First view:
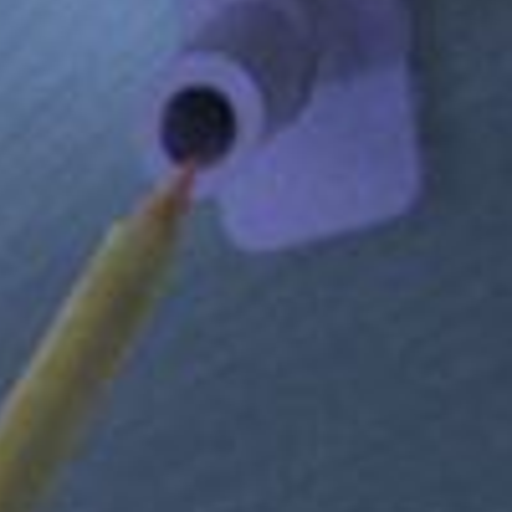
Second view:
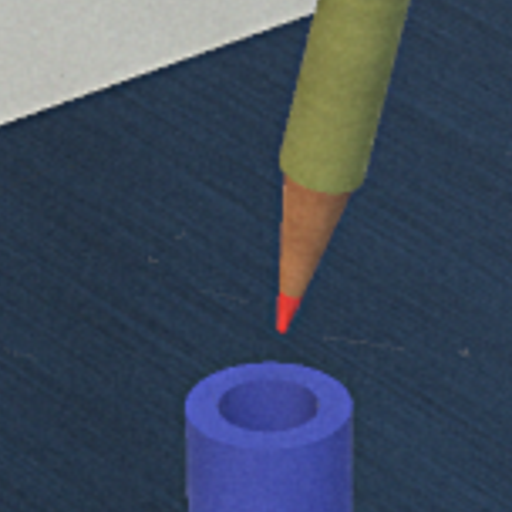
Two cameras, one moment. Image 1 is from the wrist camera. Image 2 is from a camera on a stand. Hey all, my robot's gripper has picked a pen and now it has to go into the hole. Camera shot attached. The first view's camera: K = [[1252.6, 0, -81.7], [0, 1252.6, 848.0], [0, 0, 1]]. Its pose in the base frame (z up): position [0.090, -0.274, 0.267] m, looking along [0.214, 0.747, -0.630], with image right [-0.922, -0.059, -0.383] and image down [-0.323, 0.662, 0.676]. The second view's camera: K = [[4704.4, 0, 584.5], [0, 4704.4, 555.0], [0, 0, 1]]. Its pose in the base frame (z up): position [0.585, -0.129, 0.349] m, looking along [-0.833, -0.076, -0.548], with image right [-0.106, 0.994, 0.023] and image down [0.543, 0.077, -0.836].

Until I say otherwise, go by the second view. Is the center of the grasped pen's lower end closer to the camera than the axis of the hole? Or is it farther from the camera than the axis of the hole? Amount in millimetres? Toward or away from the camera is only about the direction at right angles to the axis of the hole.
2 mm farther
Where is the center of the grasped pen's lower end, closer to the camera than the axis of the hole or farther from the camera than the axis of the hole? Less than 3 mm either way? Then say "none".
none
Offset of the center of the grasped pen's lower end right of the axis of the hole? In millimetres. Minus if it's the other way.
2
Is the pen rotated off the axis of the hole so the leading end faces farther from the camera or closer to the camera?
Farther
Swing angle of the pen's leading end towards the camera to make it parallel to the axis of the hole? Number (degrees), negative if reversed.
4
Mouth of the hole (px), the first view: (197, 128)
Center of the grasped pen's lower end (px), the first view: (195, 161)
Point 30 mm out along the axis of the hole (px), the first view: (142, 200)
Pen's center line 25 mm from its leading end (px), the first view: (135, 264)
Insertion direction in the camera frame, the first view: [0.38, -0.68, 0.63]
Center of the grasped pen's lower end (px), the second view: (281, 329)
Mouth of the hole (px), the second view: (268, 405)
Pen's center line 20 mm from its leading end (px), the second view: (317, 186)
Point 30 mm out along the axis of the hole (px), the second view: (264, 177)
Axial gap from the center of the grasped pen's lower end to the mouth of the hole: 9 mm
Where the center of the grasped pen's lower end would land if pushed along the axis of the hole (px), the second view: (282, 396)
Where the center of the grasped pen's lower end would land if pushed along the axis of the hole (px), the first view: (210, 141)
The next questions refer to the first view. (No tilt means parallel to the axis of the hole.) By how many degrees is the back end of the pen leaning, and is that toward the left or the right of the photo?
3°, toward the left.
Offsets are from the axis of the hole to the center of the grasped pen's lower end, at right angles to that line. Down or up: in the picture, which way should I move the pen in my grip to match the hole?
up
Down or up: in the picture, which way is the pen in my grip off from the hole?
down
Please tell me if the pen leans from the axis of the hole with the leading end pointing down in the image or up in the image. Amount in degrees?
13° up
